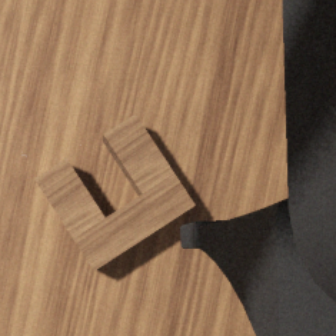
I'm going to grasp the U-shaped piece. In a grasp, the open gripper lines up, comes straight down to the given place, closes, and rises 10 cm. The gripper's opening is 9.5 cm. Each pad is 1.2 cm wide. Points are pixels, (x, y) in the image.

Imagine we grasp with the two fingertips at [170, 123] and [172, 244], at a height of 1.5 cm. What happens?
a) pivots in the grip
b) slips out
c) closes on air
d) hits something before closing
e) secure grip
b
